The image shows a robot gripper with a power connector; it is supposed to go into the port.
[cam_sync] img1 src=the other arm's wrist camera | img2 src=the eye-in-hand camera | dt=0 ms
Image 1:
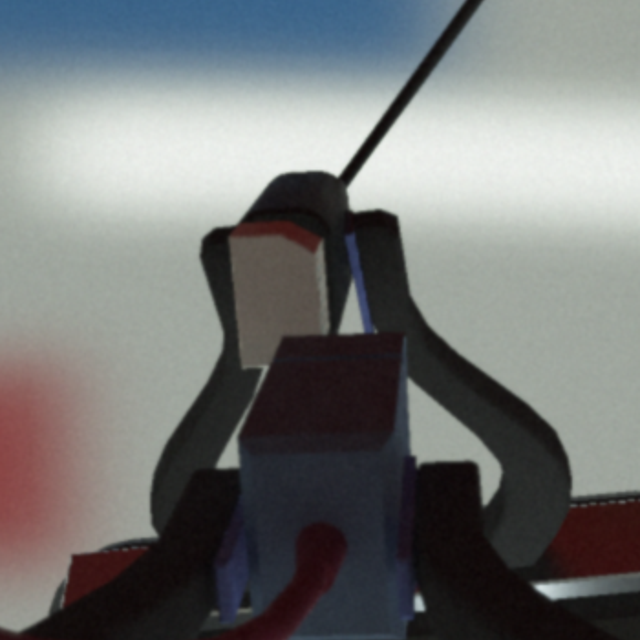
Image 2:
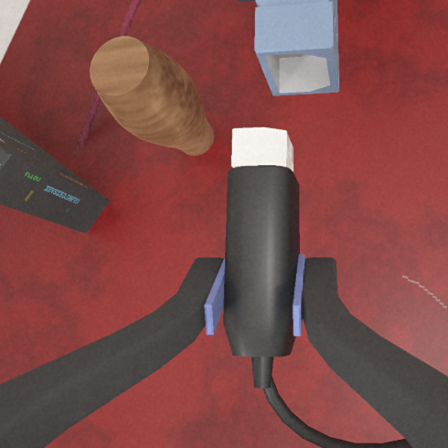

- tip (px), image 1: (277, 301)
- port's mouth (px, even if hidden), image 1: (349, 416)
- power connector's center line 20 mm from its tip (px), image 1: (295, 263)
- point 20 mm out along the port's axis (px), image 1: (360, 365)
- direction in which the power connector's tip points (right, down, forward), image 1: [-0.04, 0.26, -0.96]
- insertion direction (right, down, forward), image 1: [-0.05, 0.25, -0.97]
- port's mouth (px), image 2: (300, 74)
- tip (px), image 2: (265, 139)
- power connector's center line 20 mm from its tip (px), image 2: (264, 232)
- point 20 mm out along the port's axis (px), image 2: (300, 172)
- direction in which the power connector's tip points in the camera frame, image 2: [0.01, -0.97, 0.25]
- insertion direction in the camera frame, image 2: [0.01, -0.96, 0.27]
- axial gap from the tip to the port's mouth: 0.0091 m
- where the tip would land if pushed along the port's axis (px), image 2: (266, 100)
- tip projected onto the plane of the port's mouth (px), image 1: (267, 321)
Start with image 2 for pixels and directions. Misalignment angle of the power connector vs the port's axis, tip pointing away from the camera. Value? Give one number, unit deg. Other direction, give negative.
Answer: -1
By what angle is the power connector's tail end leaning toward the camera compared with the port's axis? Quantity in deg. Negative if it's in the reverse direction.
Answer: -1
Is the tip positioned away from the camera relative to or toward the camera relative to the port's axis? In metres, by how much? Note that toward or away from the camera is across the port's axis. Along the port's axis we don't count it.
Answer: 0.0132 m away
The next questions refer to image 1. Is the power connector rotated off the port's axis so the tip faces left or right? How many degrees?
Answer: 1° right
